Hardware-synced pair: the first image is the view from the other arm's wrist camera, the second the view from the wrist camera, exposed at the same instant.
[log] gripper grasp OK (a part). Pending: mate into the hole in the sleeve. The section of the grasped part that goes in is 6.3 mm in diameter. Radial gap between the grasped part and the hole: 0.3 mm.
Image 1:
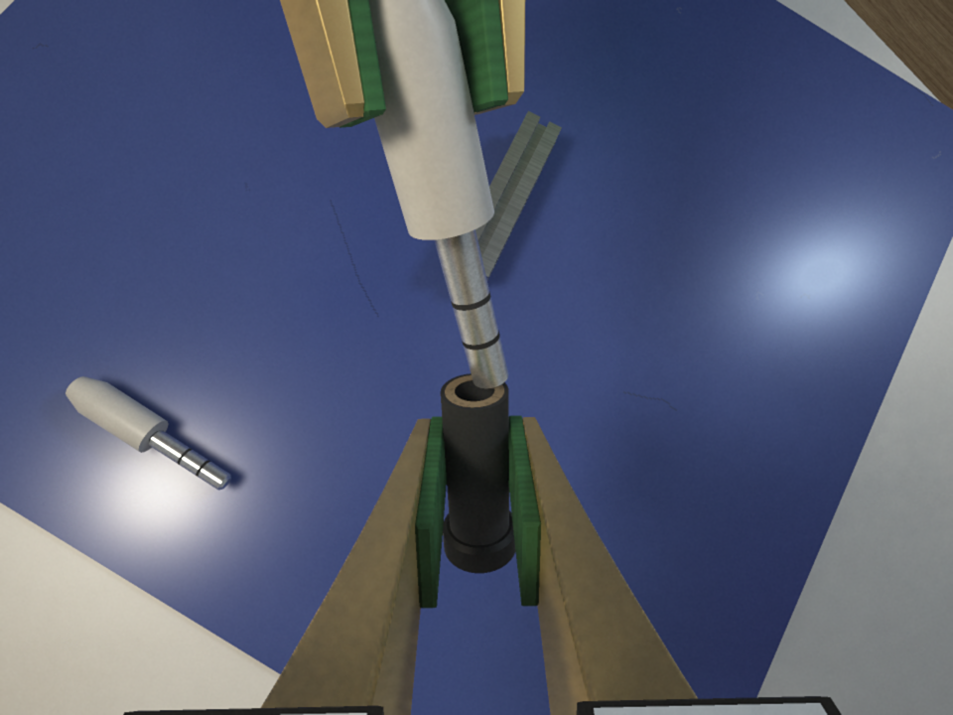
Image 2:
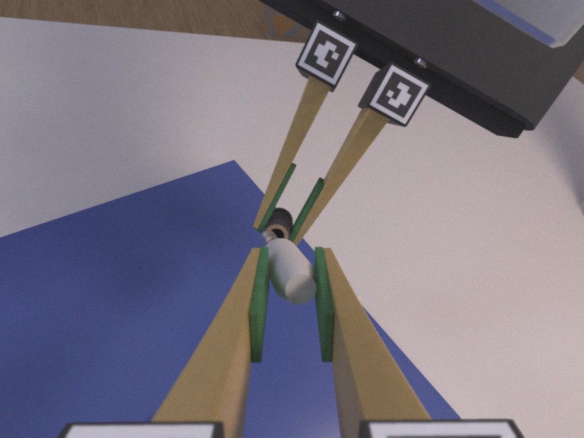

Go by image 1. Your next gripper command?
Swing the part's tail end 10.7° right and 4.8° to the far side, pivoting on its tip. Move the part 3 mm left and 2 mm to the near side. Then guide it straight in.
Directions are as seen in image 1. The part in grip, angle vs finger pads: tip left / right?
right
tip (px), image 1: (491, 381)
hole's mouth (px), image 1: (474, 390)
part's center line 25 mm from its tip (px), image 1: (458, 251)
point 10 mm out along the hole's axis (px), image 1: (472, 339)
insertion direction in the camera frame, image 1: [0.02, 0.87, 0.49]
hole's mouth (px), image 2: (276, 236)
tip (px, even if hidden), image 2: (268, 237)
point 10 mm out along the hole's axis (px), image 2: (275, 241)
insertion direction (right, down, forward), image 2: [-0.02, -0.17, 0.99]
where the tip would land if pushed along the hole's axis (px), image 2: (268, 236)
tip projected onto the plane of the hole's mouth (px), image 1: (491, 384)
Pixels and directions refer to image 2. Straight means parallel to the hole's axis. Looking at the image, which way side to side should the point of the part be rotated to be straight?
Right
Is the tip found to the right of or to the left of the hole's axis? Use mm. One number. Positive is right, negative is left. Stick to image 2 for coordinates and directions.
-4
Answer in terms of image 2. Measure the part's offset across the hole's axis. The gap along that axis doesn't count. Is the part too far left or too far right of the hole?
left
